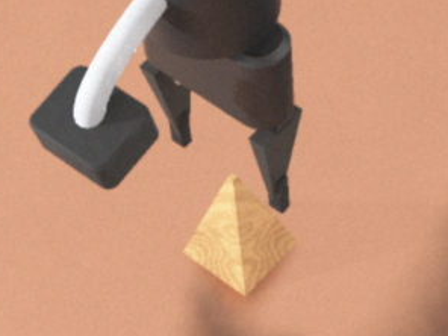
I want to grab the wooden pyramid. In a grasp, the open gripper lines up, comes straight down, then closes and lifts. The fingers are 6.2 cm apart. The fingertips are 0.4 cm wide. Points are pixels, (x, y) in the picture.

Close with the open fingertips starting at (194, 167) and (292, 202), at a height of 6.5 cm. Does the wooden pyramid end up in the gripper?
Yes.
